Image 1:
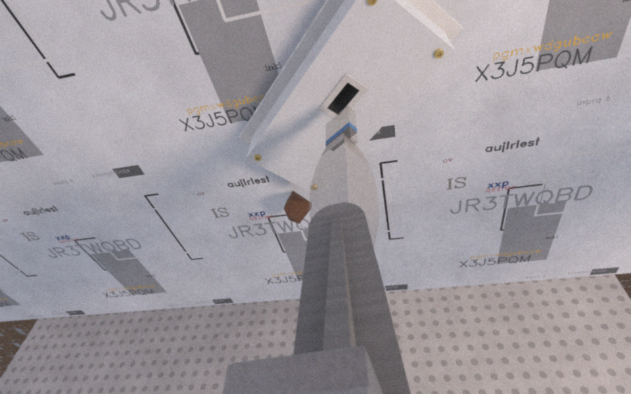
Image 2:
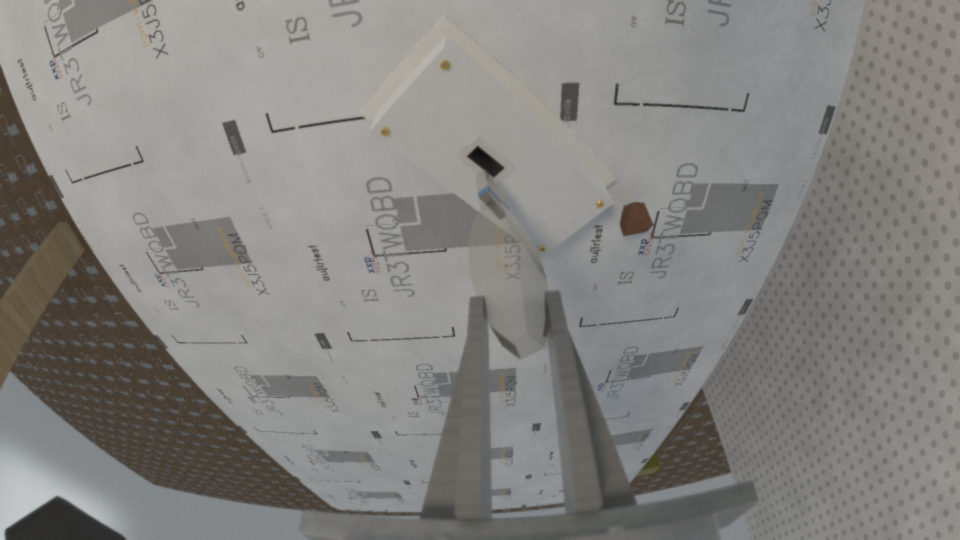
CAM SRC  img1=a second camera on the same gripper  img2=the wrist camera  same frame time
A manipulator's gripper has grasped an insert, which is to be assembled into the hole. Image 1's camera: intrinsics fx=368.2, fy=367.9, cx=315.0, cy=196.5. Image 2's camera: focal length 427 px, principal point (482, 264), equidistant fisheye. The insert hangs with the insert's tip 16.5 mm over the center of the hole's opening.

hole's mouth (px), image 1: (343, 99)
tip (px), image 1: (340, 117)
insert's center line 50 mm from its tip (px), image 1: (343, 187)
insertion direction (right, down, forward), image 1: [0.04, -0.69, 0.72]
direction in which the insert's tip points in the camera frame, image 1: [0.02, -0.72, 0.69]
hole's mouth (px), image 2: (486, 162)
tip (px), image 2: (489, 183)
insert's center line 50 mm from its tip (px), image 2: (505, 257)
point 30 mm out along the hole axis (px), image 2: (490, 197)
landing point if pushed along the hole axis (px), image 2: (487, 165)
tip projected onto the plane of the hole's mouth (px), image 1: (340, 101)

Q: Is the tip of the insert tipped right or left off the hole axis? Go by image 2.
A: left

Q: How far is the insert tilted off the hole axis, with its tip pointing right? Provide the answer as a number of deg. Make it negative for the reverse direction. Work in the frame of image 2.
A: -2.7

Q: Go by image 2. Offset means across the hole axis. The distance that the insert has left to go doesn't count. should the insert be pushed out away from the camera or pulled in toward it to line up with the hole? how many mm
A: pulled in toward the camera, 1.7 mm

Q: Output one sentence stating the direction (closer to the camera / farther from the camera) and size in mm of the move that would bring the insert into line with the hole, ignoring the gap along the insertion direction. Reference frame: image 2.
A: Move it 1.7 mm closer to the camera.

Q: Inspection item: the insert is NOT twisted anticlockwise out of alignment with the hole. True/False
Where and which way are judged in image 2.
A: True

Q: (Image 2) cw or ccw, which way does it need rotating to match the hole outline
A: ccw

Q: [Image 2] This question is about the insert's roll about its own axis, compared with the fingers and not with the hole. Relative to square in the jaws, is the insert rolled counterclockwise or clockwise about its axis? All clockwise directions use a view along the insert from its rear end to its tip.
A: counterclockwise
